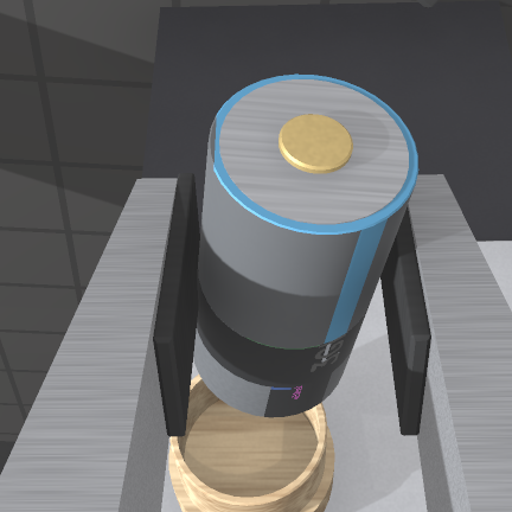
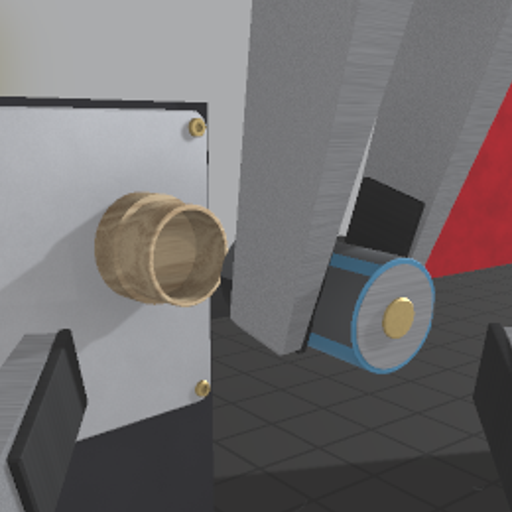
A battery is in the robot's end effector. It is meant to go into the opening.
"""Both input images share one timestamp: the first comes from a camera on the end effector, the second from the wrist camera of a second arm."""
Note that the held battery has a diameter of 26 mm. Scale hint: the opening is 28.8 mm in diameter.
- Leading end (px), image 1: (269, 346)
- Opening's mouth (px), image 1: (248, 426)
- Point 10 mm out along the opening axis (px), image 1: (245, 405)
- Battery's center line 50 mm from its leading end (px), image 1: (314, 146)
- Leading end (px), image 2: (259, 273)
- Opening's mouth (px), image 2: (190, 256)
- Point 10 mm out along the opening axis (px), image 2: (211, 261)
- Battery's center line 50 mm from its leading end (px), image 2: (396, 317)
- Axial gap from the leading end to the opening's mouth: 35.9 mm
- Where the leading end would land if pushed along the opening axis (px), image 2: (177, 256)
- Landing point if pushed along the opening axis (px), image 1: (274, 429)
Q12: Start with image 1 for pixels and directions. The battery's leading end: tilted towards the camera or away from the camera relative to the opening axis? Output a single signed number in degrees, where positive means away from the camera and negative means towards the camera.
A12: -1
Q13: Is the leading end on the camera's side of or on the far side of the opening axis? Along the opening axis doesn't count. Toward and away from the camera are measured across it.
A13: Camera's side
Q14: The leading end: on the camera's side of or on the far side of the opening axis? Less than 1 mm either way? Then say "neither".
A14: Camera's side
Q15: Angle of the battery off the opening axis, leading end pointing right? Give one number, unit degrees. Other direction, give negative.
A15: -8
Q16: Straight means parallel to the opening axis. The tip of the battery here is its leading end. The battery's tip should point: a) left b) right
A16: b
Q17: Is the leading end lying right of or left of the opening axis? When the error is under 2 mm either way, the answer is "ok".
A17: Right
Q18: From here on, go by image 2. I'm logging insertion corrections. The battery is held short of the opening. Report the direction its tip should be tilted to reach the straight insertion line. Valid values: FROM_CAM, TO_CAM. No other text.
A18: TO_CAM
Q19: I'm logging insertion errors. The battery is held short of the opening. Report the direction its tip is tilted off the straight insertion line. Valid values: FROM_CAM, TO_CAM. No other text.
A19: FROM_CAM
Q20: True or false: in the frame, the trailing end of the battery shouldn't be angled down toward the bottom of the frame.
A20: True
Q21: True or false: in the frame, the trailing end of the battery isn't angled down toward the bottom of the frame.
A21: False
